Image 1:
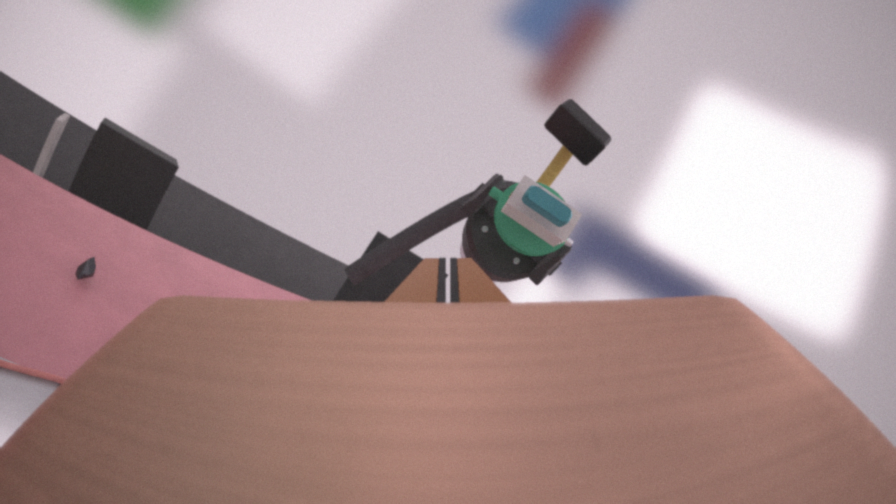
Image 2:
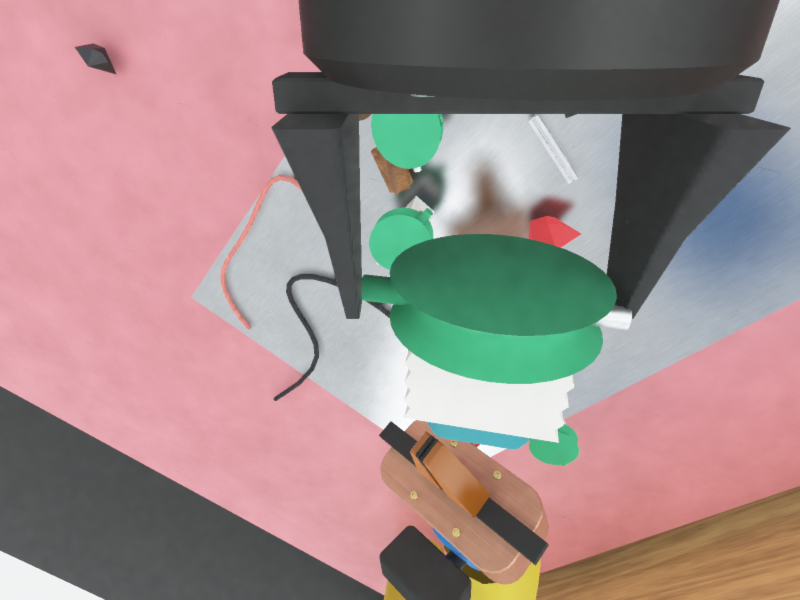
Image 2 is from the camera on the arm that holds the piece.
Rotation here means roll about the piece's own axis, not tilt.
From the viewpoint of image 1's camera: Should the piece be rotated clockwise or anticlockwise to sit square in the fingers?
clockwise

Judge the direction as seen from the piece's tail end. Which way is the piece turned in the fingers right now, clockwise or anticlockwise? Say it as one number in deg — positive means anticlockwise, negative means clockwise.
-12

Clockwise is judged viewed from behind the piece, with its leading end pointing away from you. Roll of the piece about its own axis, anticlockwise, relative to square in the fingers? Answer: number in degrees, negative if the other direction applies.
-12

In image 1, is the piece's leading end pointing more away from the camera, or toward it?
toward
